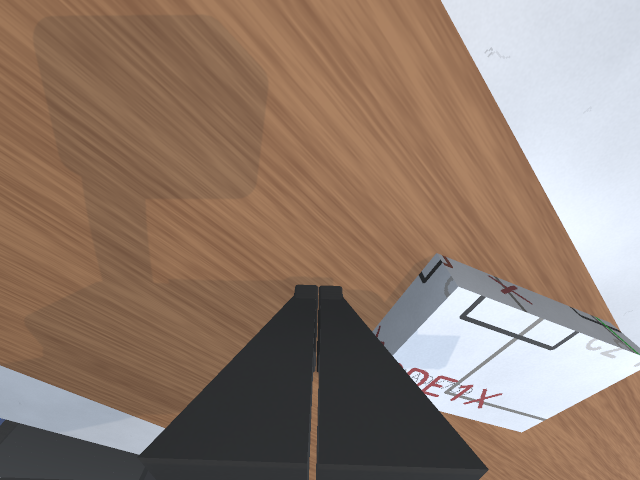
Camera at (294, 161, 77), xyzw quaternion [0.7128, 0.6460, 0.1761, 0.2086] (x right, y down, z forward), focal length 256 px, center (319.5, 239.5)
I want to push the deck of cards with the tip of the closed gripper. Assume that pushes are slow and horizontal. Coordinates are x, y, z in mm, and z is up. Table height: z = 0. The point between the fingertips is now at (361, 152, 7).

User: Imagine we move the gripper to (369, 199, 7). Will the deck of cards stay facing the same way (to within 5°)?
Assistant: No.

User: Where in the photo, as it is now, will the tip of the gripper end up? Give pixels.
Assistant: (444, 303)

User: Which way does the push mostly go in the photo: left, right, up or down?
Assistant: right
